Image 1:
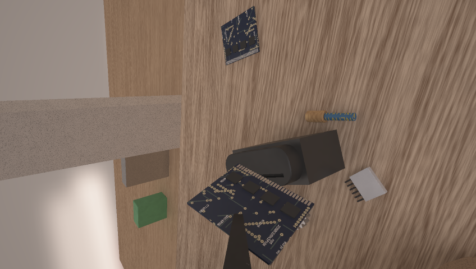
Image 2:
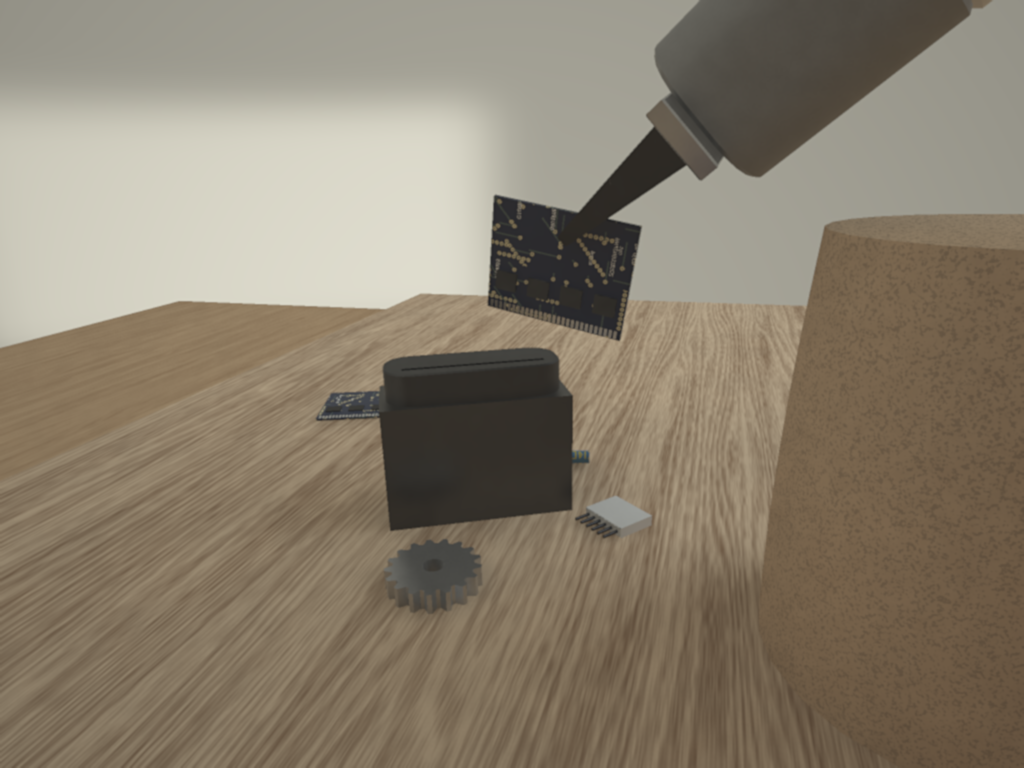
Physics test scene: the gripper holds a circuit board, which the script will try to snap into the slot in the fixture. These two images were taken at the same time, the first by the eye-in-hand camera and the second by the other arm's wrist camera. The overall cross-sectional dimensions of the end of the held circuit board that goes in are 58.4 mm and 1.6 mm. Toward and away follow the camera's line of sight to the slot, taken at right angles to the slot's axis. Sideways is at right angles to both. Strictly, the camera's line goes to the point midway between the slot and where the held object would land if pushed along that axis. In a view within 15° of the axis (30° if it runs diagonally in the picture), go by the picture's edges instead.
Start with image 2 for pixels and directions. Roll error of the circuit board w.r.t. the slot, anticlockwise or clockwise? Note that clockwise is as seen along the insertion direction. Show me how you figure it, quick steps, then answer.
Across its leading end, its midline runs from (490, 305) to (617, 340)
Matched to the slot, that would run from (484, 324) to (617, 320)
So it's rolled about 33° clockwise
Final answer: Clockwise
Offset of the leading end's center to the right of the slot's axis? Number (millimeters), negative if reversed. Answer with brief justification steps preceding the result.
Leading end at (552, 322), slot at (473, 364)
Gap along the axis ≈ 15.7 mm
Pushed straight in, it lands at (552, 358)
Its miss has a component of 78.6 px to the right
Scale that way ≈ 2.39 px/mm
Offset = 78.6 / 2.39 = 32.9 mm
Final answer: 32.9
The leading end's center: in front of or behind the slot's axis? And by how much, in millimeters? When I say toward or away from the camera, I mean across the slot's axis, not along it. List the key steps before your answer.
Image 2: leading end at (552, 322), slot at (473, 364)
Image 1: leading end at (272, 182), slot at (255, 176)
Let g be the gap along the axis, d the offset away from image 2's camera, and s the offset to the right in image 2
s ≈ 32.9 mm
In image 2 it looks 15.9 mm out along the axis: 0.96 g + 0.28 d - 0.02 s = 15.9
In image 1 it looks 7.2 mm across the axis (down is positive): -0.93 d + 0.36 s = 7.2
Solving: g = 15.8 mm, d = 5.0 mm
Final answer: Behind, 5.0 mm
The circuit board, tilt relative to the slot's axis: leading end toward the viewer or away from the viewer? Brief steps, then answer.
If it were straight, the circuit board would be seen about 77° from end-on
It's seen about 61° from end-on
Its back end leans 77 - 61 = 16° toward the viewer, so its leading end points away from the viewer
Final answer: Away
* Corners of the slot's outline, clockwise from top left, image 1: (232, 175), (283, 173), (284, 177), (232, 178)
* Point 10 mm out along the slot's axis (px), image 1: (246, 179)
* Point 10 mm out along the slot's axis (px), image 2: (472, 340)
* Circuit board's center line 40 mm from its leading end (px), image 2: (563, 230)
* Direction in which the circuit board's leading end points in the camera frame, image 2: [-0.07, 0.82, 0.57]
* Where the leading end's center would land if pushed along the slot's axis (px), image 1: (287, 176)
